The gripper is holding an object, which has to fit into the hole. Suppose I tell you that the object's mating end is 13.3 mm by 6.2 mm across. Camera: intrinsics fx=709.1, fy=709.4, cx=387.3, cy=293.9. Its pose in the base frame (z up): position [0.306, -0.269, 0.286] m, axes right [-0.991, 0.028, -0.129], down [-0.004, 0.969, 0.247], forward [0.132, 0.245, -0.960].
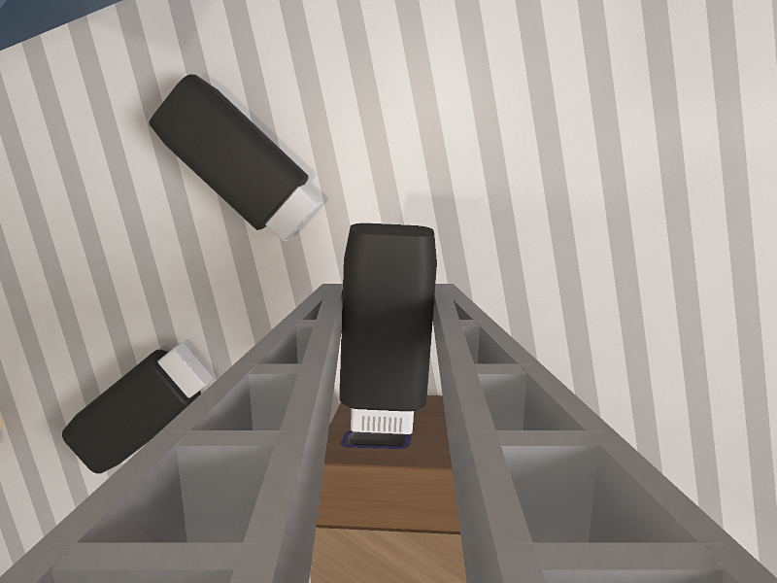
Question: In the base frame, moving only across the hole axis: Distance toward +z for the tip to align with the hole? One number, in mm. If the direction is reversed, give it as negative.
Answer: -9.7
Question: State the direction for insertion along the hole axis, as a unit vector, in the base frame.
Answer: [0.00, 1.00, 0.00]
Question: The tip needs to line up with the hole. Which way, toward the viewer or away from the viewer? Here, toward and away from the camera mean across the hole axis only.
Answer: Away
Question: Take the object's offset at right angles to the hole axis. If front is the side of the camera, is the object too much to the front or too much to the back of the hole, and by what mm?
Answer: Too much to the front, 10.0 mm.
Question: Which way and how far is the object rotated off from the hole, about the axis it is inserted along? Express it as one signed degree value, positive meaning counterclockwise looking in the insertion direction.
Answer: +7°
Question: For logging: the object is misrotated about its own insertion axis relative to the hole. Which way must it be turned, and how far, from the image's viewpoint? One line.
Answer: clockwise 7 degrees
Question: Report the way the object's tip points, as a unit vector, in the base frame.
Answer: [0.09, 0.99, -0.05]
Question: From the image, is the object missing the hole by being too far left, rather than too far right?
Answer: No
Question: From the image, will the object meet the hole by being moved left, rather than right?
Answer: Yes
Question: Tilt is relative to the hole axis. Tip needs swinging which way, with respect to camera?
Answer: Toward the camera.
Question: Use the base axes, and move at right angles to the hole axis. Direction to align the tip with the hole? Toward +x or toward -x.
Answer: +x
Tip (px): (381, 426)
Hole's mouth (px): (376, 439)
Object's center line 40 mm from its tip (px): (391, 248)
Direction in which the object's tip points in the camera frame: [-0.05, 0.95, 0.31]
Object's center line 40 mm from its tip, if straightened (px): (375, 245)
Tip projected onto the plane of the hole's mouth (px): (382, 459)
